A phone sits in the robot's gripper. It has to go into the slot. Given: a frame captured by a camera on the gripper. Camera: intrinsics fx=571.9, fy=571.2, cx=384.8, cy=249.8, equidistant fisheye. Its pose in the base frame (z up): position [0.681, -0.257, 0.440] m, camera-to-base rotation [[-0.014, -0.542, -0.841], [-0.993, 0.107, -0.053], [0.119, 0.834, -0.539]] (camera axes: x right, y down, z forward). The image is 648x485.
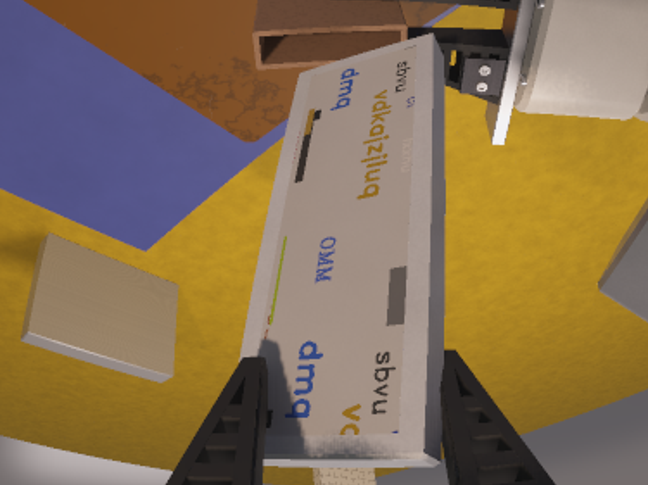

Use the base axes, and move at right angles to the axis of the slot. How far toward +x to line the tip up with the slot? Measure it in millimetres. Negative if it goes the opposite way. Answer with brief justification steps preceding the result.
Move to the right ≈ -12.4 mm, along [0.05, -1.00, 0.00]
Move away from the viewer ≈ -1.2 mm, along [-0.99, -0.05, 0.10]
x: -12.4 × 0.05 + -1.2 × -0.99 = 0.6 mm
Final answer: +0.6
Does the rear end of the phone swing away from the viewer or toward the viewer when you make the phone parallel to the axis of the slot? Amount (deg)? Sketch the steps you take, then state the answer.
Tip at (370, 62)
50 mm back along its center line: (355, 182)
If it were straight, that would be at (388, 165)
The difference has a component of 15.3 px away from the viewer
At about 2.71 px/mm, that's 15.3 / 2.71 = 5.6 mm
Its rear end leans asin(5.6 / 50) = 6° that way, so its tip points toward the viewer
Final answer: toward, 6 degrees
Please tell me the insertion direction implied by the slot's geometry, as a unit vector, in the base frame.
[-0.10, 0.00, -0.99]
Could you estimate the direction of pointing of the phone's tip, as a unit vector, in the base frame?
[0.02, -0.18, -0.98]
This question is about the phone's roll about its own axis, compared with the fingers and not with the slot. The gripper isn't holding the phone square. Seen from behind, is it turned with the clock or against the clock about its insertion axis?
It's turned against the clock.
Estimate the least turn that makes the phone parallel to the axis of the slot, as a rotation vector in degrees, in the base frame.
[10, 7, -1]
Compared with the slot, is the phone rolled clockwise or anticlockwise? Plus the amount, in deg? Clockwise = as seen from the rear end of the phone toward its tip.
anticlockwise, 26 degrees
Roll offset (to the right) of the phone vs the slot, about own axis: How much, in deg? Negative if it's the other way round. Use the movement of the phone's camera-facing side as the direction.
-26
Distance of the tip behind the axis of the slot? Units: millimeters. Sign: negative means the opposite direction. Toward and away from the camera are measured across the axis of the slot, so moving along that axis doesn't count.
+1.2
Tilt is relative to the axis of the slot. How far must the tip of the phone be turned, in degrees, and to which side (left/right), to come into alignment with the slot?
10 degrees, left
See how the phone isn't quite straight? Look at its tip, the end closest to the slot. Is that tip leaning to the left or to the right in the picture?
Right
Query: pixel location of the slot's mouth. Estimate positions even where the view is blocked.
(330, 46)
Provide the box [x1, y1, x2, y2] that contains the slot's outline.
[258, 30, 401, 64]
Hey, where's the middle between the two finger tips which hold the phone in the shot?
(349, 366)
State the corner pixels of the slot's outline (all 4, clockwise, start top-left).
(258, 36), (401, 30), (399, 58), (261, 64)
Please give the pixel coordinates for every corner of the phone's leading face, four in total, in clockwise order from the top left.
(304, 72), (430, 34), (440, 54), (316, 89)
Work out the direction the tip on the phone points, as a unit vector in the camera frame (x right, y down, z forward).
[0.06, -0.85, 0.52]
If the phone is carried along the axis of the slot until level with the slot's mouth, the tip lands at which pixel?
(367, 44)
